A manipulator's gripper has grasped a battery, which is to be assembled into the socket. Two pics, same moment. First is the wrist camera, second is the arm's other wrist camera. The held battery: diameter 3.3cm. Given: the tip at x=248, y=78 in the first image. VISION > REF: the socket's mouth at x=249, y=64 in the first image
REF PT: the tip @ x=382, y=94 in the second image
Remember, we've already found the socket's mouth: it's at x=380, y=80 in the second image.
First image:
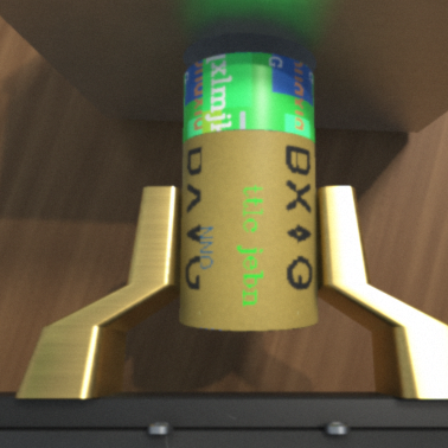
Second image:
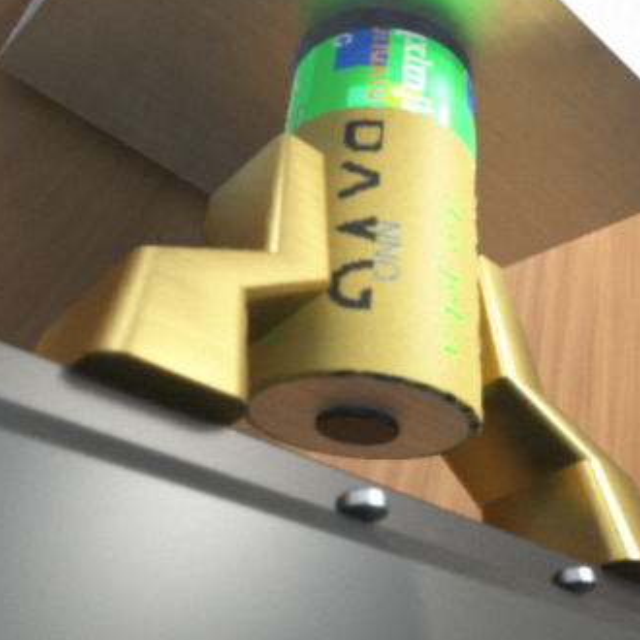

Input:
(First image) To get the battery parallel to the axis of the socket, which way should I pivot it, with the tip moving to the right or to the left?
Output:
Right

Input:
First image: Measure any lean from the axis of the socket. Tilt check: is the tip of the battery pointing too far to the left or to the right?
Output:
left

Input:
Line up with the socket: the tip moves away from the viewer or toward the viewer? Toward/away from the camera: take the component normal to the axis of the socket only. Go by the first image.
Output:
Away

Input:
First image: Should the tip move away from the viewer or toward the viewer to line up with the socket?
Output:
Away
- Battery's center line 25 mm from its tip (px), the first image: x=248, y=173
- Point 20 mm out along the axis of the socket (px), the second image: x=369, y=160
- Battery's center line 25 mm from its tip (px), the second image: x=373, y=204
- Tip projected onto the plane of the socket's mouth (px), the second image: x=384, y=78
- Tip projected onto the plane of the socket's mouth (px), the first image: x=249, y=62
